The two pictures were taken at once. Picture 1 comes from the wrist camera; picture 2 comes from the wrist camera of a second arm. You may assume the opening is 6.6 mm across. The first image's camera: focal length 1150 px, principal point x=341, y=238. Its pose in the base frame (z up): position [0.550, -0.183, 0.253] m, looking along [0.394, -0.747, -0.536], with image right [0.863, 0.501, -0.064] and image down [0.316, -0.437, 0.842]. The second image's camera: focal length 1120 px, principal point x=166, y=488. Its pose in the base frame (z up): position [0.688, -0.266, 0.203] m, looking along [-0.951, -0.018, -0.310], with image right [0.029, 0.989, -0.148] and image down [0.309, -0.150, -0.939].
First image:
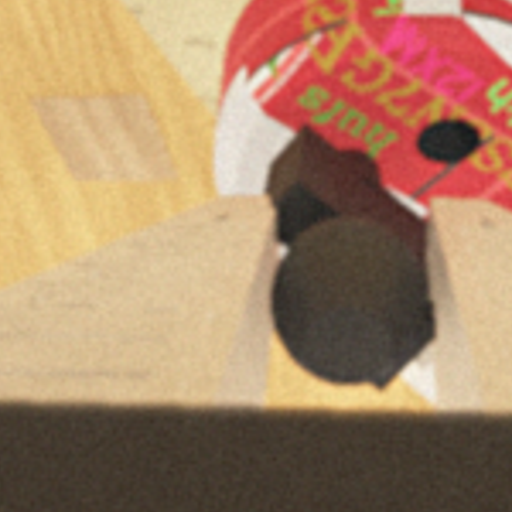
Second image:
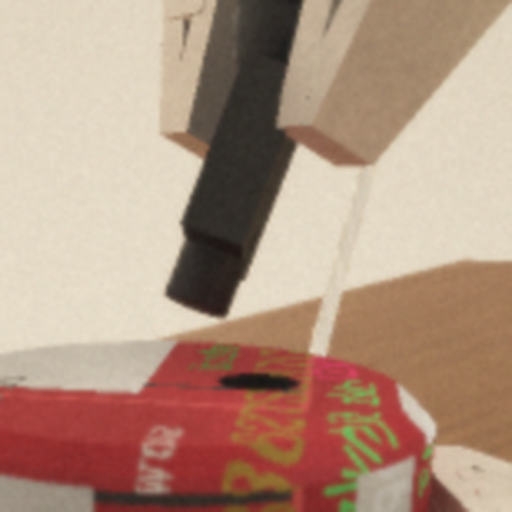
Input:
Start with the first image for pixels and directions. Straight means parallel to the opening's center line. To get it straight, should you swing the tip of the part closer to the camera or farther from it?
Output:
closer
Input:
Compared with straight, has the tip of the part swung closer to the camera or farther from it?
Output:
farther
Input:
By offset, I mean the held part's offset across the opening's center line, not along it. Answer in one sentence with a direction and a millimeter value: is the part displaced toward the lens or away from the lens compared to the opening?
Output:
It is displaced 1.1 mm toward the lens.
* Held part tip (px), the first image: x=351, y=175
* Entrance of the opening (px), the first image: x=448, y=141
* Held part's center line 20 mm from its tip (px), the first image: x=349, y=263
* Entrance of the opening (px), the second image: x=258, y=382
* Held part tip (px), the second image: x=194, y=306
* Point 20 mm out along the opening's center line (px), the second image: x=269, y=118
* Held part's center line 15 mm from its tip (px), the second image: x=258, y=142
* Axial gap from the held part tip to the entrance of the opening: 0.46 cm
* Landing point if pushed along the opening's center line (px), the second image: x=193, y=360
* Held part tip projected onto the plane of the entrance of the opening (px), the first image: x=350, y=141
